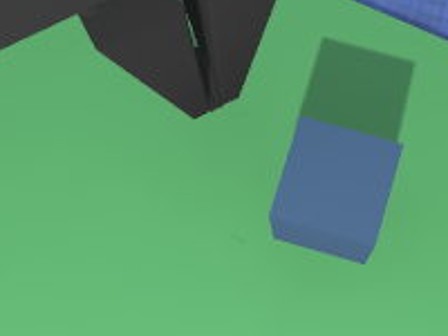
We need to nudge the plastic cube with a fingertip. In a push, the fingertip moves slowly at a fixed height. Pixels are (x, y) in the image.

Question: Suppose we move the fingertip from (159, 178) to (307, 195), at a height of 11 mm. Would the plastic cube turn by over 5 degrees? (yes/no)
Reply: no
